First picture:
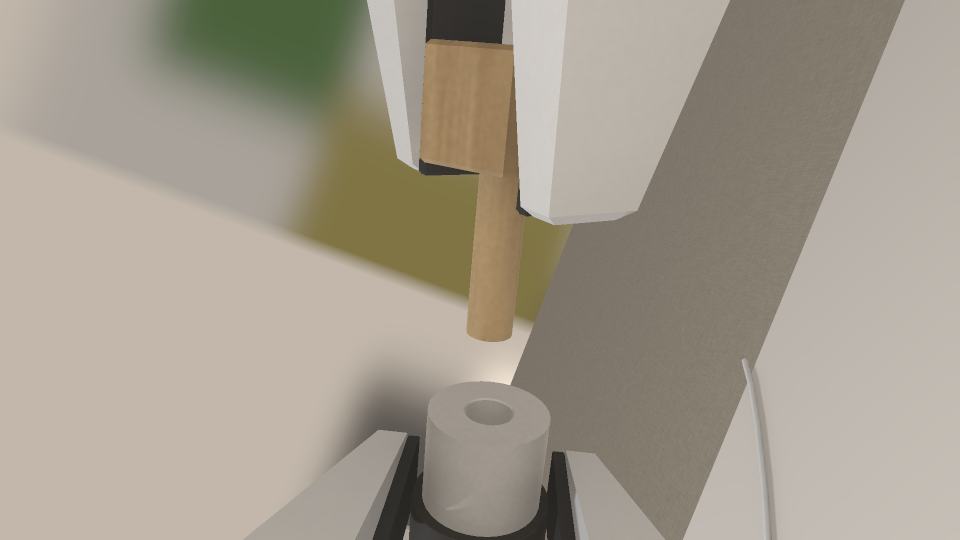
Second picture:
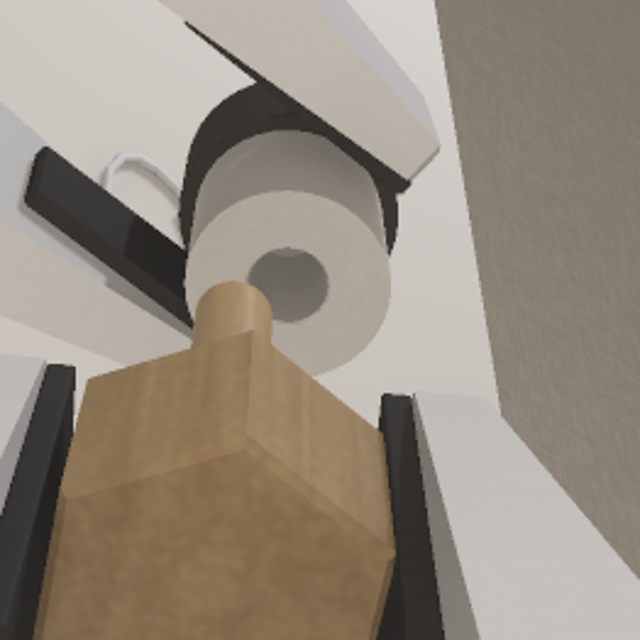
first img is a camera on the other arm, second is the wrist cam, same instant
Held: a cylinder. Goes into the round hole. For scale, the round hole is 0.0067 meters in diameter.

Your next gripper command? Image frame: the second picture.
Shift the cylinder 4 mm to the right and 4 mm further from the camera. Then push it straight in.
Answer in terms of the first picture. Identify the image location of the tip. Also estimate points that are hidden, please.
(489, 332)
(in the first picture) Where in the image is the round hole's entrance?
(489, 411)
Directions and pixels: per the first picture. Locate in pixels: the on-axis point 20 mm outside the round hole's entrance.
(503, 274)
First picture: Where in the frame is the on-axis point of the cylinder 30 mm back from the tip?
(514, 74)
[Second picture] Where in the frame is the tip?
(233, 316)
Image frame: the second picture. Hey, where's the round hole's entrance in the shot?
(287, 286)
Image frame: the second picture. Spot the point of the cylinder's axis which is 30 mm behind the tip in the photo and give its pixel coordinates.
(212, 577)
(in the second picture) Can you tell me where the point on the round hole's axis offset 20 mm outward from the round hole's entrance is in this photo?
(286, 415)
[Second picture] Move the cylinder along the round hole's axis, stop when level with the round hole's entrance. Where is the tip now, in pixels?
(240, 233)
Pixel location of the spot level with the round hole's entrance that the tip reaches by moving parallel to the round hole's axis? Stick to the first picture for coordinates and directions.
(479, 434)
